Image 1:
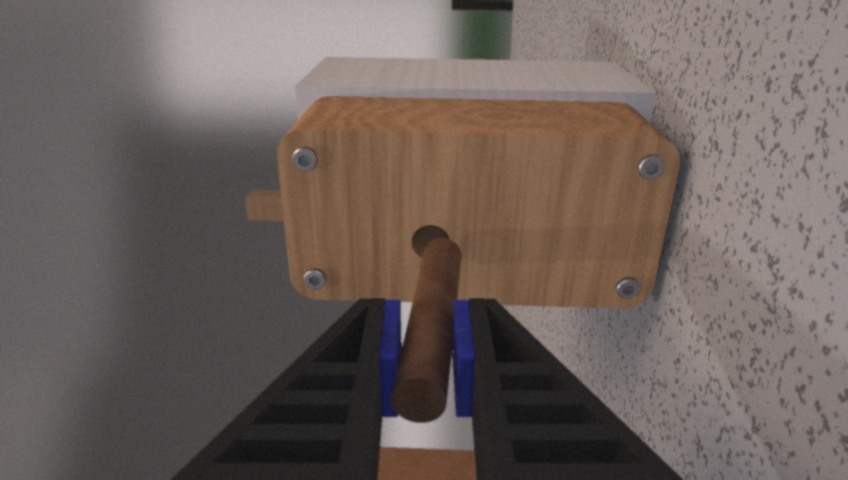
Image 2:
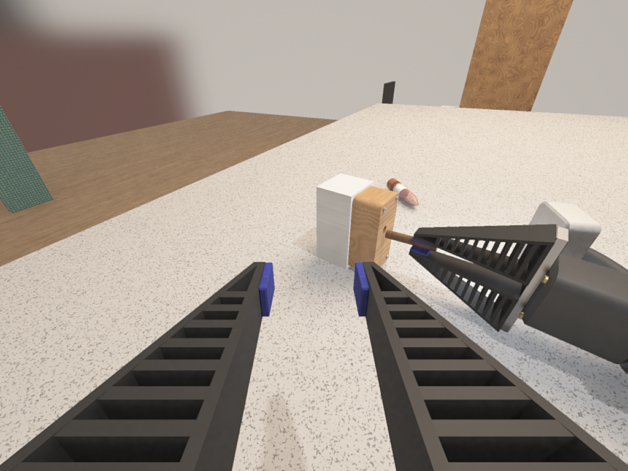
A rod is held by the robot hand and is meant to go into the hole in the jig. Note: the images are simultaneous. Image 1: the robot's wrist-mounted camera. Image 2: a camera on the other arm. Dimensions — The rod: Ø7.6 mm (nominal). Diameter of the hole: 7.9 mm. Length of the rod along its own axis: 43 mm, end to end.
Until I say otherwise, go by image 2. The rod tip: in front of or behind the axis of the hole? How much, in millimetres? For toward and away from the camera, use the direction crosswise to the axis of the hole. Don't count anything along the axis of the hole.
behind, 0.3 mm
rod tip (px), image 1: [442, 255]
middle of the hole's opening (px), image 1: [430, 242]
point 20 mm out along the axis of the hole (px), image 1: [426, 295]
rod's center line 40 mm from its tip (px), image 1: [421, 386]
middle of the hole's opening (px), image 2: [384, 229]
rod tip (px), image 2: [386, 233]
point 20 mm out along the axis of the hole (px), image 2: [406, 237]
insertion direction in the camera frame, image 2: [-0.80, -0.32, 0.51]
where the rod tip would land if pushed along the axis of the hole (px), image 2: [383, 232]
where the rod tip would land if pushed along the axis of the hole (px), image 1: [443, 248]
